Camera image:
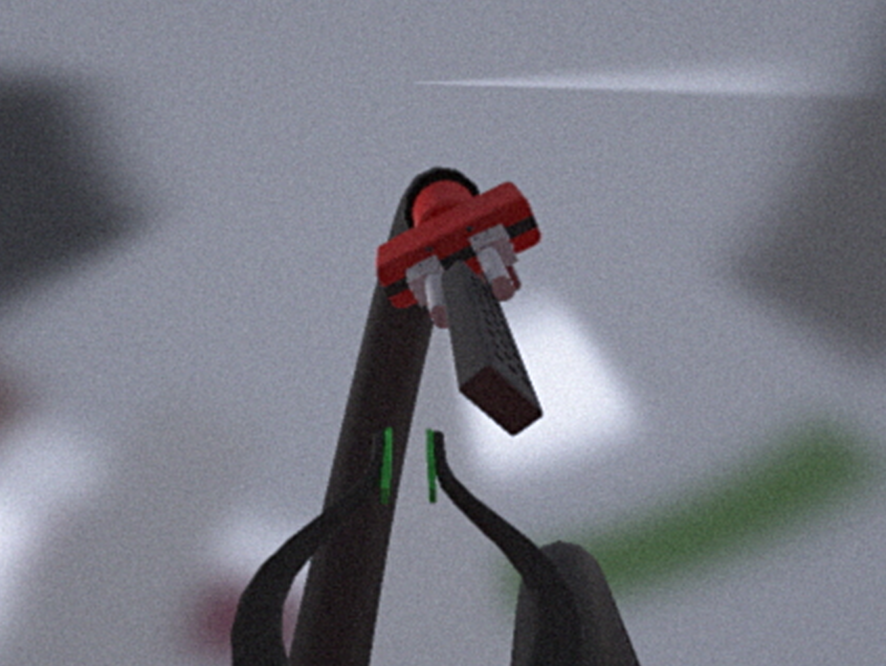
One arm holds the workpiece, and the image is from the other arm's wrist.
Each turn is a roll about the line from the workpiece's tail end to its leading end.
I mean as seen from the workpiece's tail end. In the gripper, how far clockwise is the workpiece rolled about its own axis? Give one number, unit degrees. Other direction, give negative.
18
